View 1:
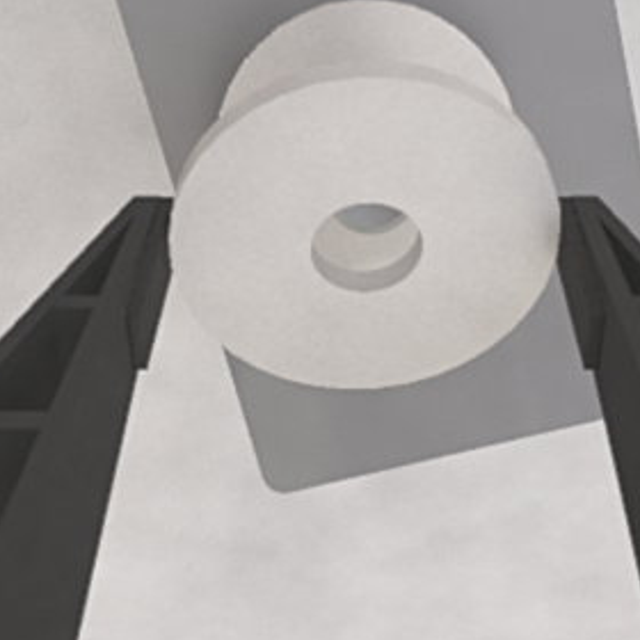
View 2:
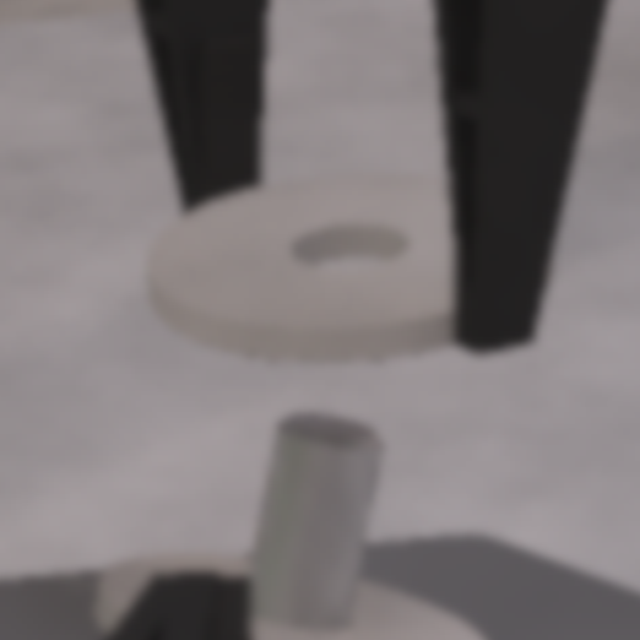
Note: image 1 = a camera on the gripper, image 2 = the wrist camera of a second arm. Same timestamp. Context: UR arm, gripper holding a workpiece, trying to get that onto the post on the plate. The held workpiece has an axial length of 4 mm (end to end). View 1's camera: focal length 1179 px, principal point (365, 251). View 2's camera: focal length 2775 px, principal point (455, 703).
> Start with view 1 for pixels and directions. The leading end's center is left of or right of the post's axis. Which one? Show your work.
Leading end at (364, 227), post at (371, 192)
Gap along the axis ≈ 17.0 mm
Pushed straight on, it lands at (361, 192)
Its miss has a component of 10.8 px left
Scale that way ≈ 7.21 px/mm
Offset = 10.8 / 7.21 = 1.5 mm
So: left

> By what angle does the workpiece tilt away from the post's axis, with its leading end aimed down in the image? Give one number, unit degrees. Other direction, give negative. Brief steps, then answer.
Leading end at (364, 227)
10 mm back along its center line: (370, 278)
If it were straight, that would be at (366, 252)
The difference has a component of 27.9 px down in the image
At about 8.08 px/mm, that's 27.9 / 8.08 = 3.5 mm
Its back end leans asin(3.5 / 10) = 20° that way, so its leading end points up in the image
So: -20

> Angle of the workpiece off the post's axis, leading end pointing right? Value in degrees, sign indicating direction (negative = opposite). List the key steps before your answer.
Leading end at (364, 227)
10 mm back along its center line: (370, 278)
If it were straight, that would be at (366, 252)
The difference has a component of 3.9 px right
At about 8.51 px/mm, that's 3.9 / 8.51 = 0.5 mm
Its back end leans asin(0.5 / 10) = 3° that way, so its leading end points left
So: -3
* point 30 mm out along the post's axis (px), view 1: (380, 259)
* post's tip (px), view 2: (332, 423)
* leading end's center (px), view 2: (352, 280)
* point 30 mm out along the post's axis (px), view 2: (382, 172)
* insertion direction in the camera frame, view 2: [-0.20, 0.94, 0.28]
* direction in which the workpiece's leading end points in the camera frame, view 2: [0.05, 0.86, 0.52]
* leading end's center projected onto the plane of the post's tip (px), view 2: (325, 420)

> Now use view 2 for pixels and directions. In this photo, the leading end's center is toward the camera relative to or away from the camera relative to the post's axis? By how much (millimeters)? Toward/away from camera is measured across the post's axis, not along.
away, 1.1 mm

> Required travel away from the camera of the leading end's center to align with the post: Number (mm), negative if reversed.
-1.1
